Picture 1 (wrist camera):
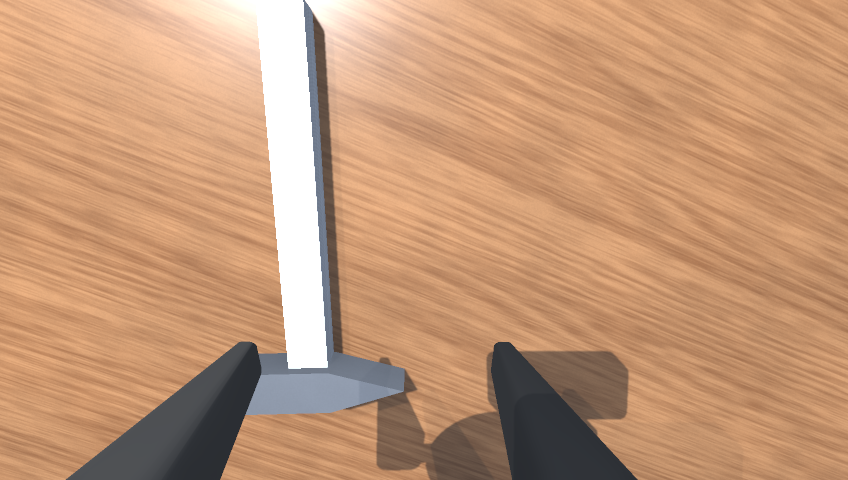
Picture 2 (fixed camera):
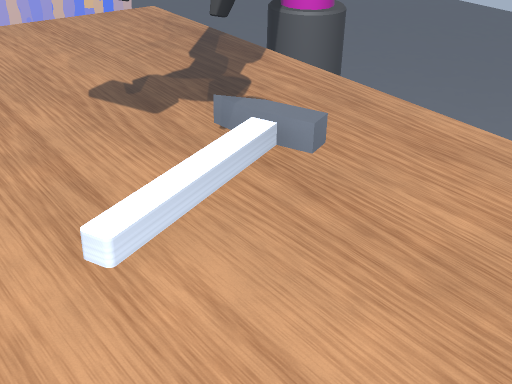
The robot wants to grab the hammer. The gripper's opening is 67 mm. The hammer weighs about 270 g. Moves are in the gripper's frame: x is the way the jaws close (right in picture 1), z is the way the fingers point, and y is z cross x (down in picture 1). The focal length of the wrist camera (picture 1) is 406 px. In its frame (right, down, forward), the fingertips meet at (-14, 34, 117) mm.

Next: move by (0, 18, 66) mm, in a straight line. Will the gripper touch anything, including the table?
No.

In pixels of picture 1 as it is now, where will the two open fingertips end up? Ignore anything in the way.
(315, 282) and (463, 283)
